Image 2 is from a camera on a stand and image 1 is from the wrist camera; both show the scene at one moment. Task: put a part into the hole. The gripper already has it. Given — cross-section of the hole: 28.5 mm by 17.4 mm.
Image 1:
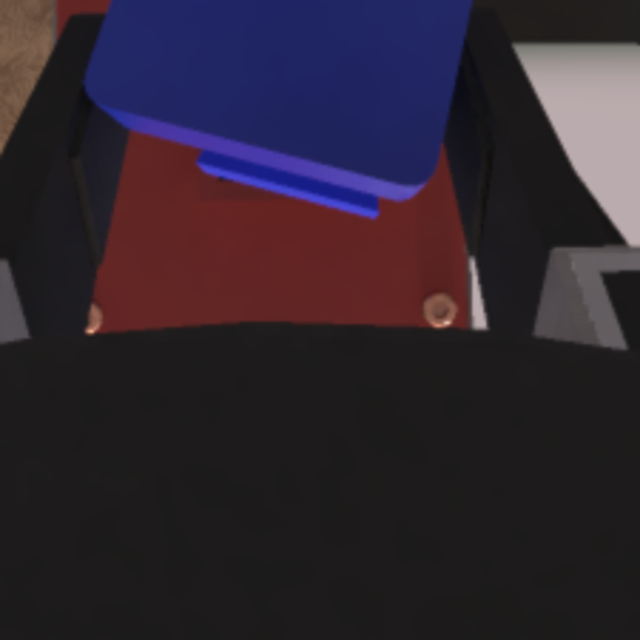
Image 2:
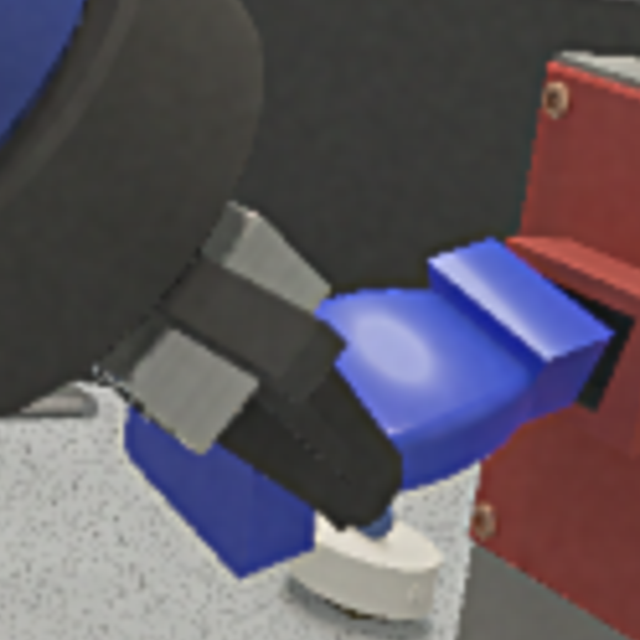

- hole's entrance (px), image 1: [300, 126]
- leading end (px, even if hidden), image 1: [303, 144]
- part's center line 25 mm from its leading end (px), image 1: [298, 116]
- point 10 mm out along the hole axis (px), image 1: [300, 133]
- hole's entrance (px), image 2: [566, 342]
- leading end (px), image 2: [546, 327]
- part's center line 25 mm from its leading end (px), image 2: [422, 373]
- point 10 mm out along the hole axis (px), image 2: [518, 343]
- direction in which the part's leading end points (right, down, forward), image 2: [0.88, -0.21, 0.42]
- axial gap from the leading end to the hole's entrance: 4.4 mm
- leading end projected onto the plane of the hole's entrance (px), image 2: [567, 327]
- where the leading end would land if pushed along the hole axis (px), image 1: [303, 141]
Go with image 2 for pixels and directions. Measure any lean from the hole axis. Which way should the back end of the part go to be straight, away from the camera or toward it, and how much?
Toward the camera, 4 degrees.
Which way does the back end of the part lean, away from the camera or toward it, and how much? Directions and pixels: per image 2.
Away from the camera, 4 degrees.
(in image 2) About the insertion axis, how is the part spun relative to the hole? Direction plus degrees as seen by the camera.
CW 16°
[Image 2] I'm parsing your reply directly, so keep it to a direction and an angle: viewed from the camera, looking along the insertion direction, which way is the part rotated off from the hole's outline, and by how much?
clockwise 16°
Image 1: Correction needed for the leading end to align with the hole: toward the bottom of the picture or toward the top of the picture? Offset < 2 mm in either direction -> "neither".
up
